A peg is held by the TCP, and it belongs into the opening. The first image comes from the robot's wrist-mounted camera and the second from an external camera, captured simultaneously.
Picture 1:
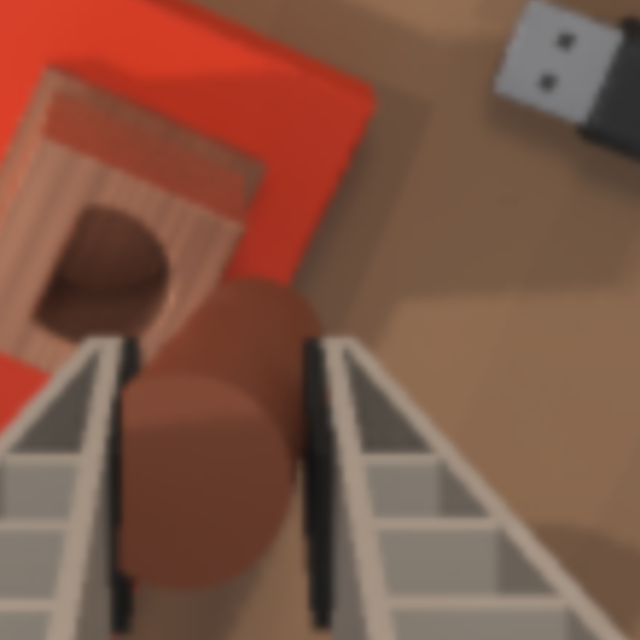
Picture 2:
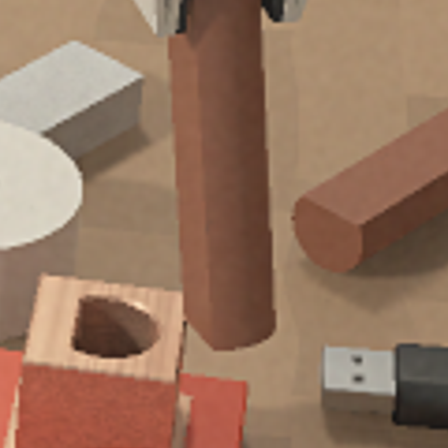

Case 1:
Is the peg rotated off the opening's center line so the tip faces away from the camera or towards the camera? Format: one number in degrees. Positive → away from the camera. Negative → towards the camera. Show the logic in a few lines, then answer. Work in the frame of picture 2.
If it were straight, the peg would be seen about 54° from end-on
It's seen about 65° from end-on
Its back end leans 65 - 54 = 11° away from the camera, so its tip points towards the camera
So: -11
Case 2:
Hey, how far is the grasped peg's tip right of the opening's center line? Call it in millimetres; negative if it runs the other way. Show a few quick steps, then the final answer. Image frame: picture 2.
Tip at (225, 328), opening at (107, 326)
Gap along the axis ≈ 1.9 mm
Pushed straight in, it lands at (224, 339)
Its miss has a component of 117.2 px right
Scale that way ≈ 6.55 px/mm
Offset = 117.2 / 6.55 = 17.9 mm
So: 17.9
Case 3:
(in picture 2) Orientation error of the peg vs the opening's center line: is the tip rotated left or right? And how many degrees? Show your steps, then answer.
Tip at (225, 328)
50 mm back along its center line: (209, 22)
If it were straight, that would be at (259, 50)
The difference has a component of 53.1 px left
At about 6.89 px/mm, that's 53.1 / 6.89 = 7.7 mm
Its back end leans asin(7.7 / 50) = 9° that way, so its tip points right
So: right, 9 deg
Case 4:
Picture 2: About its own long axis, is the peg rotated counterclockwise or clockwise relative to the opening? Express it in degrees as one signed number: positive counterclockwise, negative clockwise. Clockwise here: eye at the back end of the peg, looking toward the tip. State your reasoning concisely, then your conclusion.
Across its tip, its midline runs from (187, 336) to (262, 321)
Matched to the opening, that would run from (185, 329) to (265, 328)
So it's rolled about 25° counterclockwise
So: 25
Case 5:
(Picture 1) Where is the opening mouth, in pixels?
(97, 280)
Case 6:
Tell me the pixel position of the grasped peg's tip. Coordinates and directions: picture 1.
(253, 349)
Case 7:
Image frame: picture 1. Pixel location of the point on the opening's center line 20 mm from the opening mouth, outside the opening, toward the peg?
(86, 343)
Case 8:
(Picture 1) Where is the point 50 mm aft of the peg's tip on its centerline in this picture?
(217, 417)
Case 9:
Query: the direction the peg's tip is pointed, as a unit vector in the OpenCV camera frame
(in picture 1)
[0.02, -0.04, 1.00]
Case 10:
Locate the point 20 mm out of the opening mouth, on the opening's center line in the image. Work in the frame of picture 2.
(118, 218)
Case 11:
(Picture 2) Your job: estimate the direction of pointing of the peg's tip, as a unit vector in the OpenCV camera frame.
[0.09, 0.91, 0.41]
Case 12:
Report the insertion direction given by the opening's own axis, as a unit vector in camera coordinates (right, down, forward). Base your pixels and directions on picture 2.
[-0.04, 0.82, 0.58]
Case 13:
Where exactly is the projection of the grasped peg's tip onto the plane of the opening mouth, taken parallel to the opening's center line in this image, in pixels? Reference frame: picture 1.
(253, 343)
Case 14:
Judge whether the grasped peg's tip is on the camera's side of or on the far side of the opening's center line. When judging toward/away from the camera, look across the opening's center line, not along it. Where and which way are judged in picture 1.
far side
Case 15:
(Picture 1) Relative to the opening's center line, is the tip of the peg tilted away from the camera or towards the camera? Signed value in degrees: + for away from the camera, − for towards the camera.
13
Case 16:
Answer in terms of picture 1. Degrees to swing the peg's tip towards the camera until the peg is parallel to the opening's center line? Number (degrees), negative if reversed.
13
